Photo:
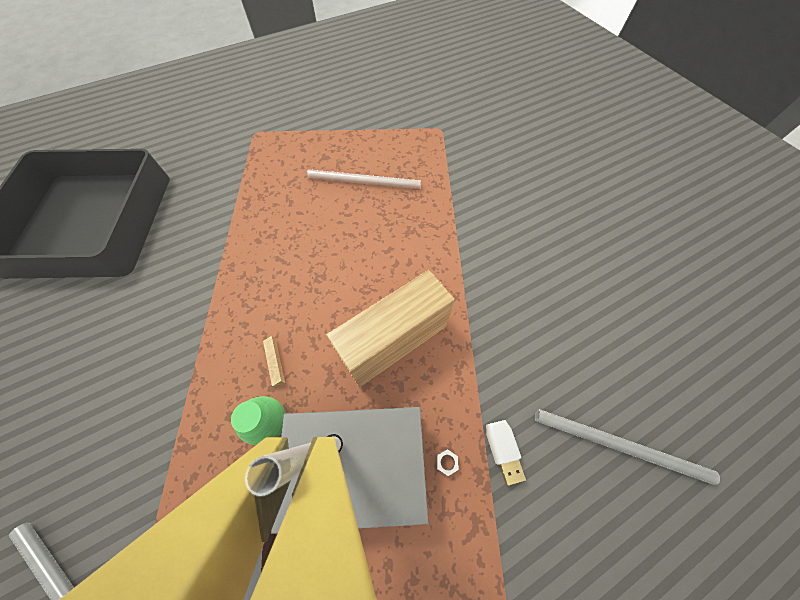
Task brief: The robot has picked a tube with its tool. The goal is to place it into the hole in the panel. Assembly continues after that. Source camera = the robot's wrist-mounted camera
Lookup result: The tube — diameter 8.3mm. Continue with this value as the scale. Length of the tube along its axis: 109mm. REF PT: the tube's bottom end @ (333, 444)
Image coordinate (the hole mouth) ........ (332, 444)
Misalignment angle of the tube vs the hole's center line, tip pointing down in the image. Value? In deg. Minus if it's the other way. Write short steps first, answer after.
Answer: Tip at (333, 444)
50 mm back along its center line: (314, 452)
If it were straight, that would be at (310, 441)
The difference has a component of 11.3 px down in the image
At about 2.71 px/mm, that's 11.3 / 2.71 = 4.2 mm
Its back end leans asin(4.2 / 50) = 5° that way, so its tip points up in the image
Answer: -5

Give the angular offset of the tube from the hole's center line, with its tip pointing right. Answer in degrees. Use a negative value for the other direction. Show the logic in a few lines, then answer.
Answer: Tip at (333, 444)
50 mm back along its center line: (314, 452)
If it were straight, that would be at (310, 441)
The difference has a component of 5.1 px right
At about 2.44 px/mm, that's 5.1 / 2.44 = 2.1 mm
Its back end leans asin(2.1 / 50) = 2° that way, so its tip points left
Answer: -2
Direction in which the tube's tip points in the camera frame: [-0.04, 0.36, 0.93]
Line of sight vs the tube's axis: 9 degrees
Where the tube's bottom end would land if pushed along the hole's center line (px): (334, 444)
